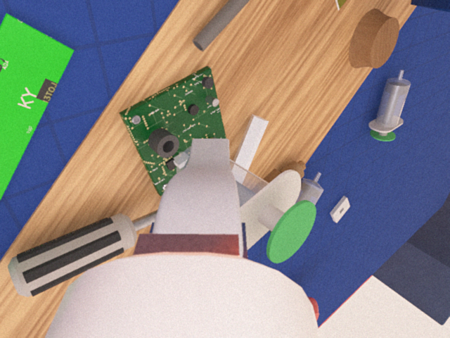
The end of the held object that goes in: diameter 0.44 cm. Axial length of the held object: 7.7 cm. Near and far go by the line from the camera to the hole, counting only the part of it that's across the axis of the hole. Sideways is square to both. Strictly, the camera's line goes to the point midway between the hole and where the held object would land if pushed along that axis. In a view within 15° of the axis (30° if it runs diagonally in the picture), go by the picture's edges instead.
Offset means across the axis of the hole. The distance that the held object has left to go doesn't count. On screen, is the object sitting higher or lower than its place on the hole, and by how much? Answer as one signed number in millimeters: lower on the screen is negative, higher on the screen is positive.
+1.3 mm
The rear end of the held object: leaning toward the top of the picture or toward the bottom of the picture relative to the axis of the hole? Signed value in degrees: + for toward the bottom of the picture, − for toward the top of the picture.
-2.3
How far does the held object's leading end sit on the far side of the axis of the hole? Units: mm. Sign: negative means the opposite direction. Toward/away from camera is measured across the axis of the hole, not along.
1.2
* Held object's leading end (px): [181, 154]
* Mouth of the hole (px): [168, 146]
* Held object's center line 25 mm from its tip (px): [210, 174]
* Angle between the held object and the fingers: 40.7 deg
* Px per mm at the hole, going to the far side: 1.4
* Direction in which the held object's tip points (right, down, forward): [-0.65, -0.42, 0.64]
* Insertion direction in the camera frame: [-0.62, -0.45, 0.64]
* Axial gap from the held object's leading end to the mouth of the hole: 10.8 mm
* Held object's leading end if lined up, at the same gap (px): [178, 155]
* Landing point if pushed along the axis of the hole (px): [171, 146]
